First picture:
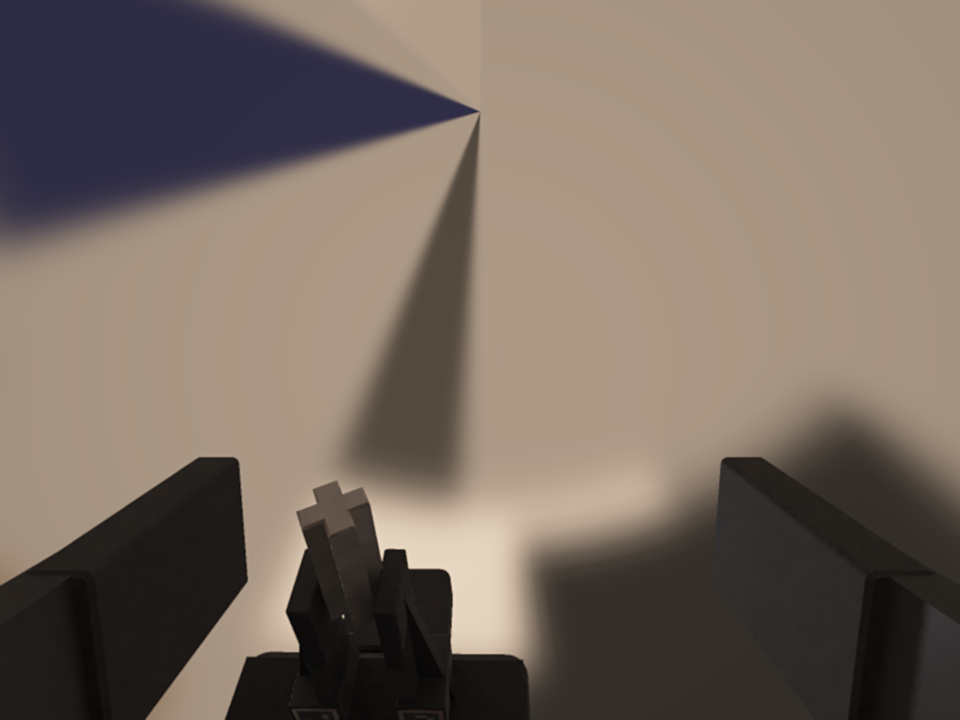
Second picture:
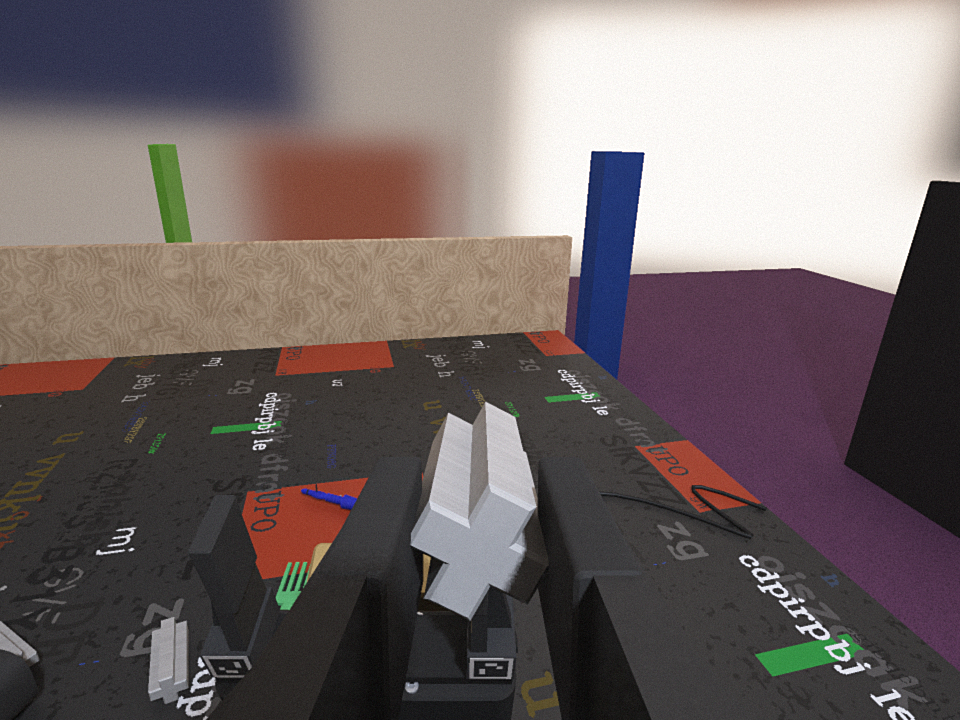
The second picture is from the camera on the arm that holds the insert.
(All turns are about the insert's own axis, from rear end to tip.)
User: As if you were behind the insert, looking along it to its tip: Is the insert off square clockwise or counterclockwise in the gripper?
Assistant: clockwise
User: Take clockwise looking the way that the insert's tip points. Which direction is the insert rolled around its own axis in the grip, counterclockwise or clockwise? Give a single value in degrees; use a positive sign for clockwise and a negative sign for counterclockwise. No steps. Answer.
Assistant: +28
